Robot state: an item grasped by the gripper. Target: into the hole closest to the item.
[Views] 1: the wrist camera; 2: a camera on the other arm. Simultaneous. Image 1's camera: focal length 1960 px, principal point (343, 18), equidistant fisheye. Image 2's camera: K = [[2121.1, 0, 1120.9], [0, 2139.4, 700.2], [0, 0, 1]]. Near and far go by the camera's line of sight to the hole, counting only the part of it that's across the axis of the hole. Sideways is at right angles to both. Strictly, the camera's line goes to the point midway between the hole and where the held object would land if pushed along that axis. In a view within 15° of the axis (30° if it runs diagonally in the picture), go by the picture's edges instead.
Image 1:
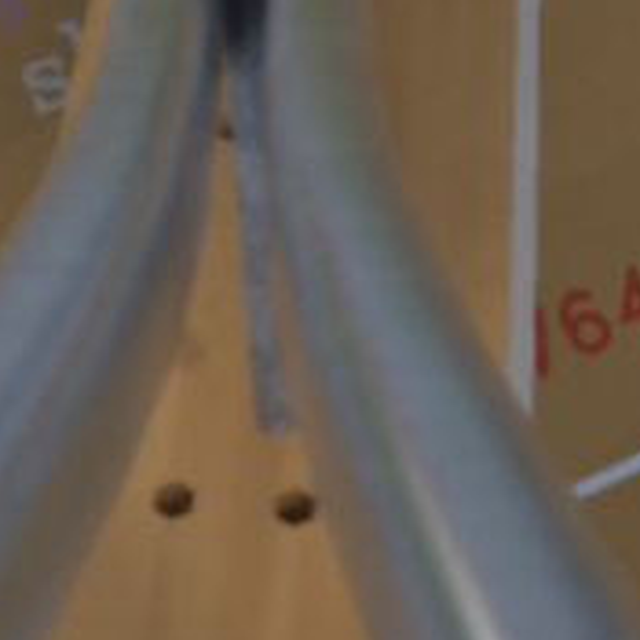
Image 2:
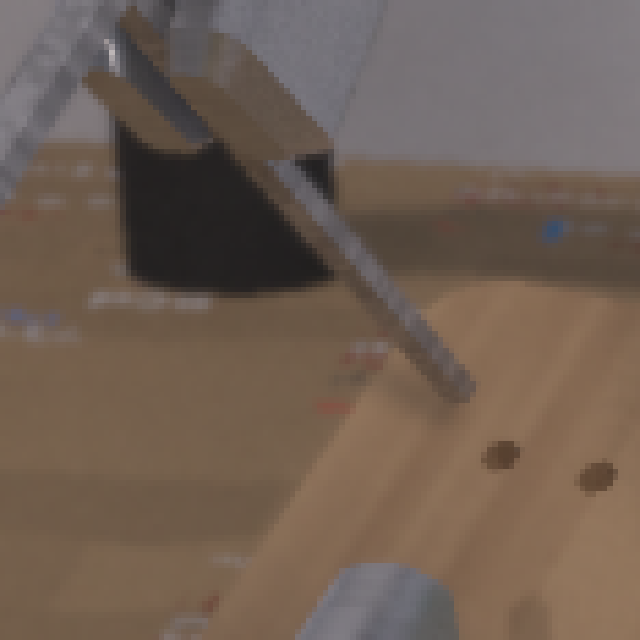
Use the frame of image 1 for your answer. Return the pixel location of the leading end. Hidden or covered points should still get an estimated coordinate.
(276, 423)

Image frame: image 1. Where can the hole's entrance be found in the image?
(294, 507)

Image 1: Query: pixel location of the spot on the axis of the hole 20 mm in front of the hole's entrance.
(278, 343)

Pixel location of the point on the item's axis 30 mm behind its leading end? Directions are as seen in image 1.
(252, 64)

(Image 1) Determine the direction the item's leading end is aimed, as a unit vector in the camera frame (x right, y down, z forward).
[0.03, 0.82, 0.57]

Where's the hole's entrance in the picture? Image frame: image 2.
(500, 456)

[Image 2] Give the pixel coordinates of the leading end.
(459, 390)

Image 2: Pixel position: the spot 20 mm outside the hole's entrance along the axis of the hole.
(399, 274)

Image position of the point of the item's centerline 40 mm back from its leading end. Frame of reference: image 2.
(149, 23)

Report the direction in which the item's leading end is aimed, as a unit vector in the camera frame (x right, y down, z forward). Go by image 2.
[0.16, 0.39, 0.91]

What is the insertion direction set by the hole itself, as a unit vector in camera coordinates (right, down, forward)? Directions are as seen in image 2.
[0.12, 0.54, 0.83]

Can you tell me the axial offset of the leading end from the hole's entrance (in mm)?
9 mm

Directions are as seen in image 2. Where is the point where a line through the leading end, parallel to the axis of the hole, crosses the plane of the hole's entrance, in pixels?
(503, 468)

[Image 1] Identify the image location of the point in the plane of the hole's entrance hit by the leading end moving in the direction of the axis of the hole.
(284, 494)

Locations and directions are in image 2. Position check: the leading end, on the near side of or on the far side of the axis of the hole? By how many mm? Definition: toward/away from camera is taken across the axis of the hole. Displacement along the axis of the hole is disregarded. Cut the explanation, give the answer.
Near side, 1 mm

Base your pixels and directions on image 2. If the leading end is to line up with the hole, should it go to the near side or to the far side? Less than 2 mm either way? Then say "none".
none

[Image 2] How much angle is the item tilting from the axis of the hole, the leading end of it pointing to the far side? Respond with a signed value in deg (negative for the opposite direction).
7

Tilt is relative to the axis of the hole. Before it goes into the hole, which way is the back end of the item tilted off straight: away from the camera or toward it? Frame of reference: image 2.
The back end is tilted 7° toward the camera.

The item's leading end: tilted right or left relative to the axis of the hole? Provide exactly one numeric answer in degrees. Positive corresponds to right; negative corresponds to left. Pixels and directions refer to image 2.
7

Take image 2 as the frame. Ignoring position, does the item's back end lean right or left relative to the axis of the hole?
Left

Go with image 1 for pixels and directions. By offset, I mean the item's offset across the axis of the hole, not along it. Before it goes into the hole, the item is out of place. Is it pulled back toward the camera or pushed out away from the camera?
Pushed out
